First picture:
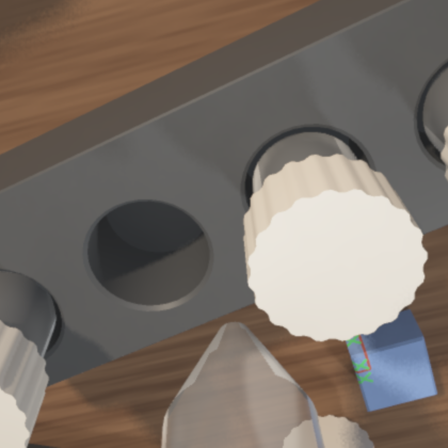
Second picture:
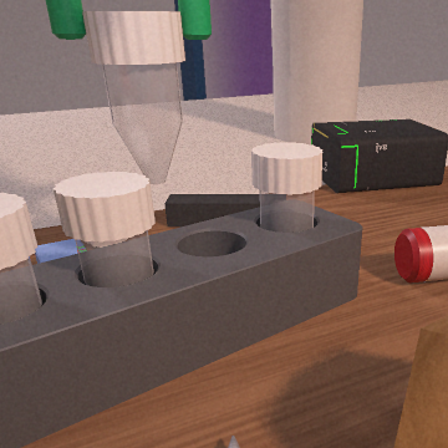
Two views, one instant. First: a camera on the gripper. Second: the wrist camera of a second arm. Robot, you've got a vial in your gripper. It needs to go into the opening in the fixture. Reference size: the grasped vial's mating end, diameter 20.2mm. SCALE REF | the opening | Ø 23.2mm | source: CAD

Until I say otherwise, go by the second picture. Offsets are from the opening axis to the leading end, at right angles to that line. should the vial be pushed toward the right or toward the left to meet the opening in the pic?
toward the right
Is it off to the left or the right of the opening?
left
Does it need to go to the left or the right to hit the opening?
right
